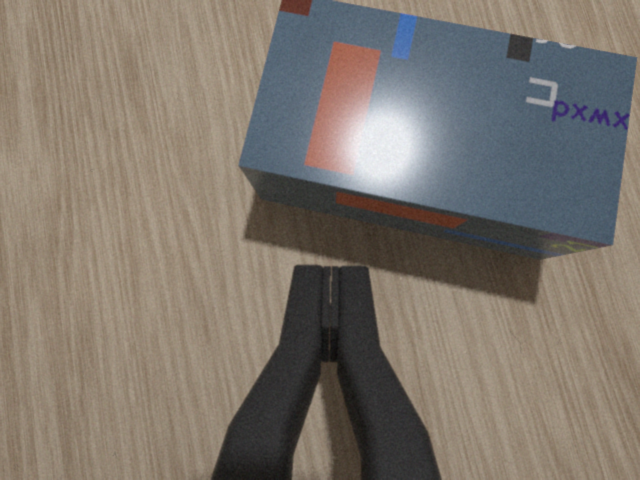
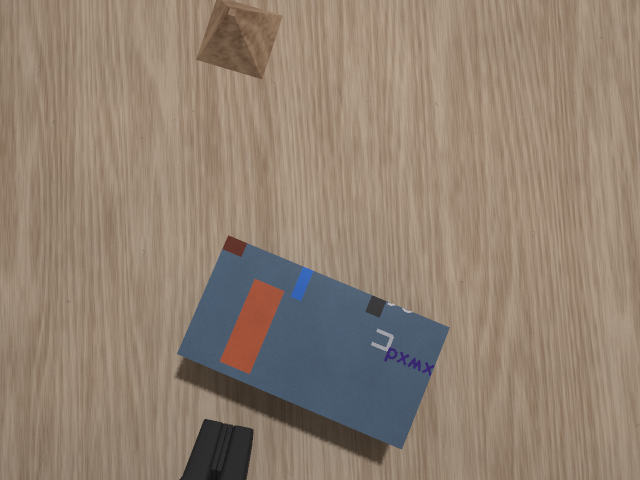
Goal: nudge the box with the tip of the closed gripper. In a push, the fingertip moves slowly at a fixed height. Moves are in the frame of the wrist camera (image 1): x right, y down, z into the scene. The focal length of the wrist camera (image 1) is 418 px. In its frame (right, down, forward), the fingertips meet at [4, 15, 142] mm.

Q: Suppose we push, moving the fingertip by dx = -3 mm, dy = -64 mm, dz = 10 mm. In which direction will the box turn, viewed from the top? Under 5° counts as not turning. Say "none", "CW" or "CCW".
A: CW

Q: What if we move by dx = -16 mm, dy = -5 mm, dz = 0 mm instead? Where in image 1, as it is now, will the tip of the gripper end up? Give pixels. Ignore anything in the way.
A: [284, 270]
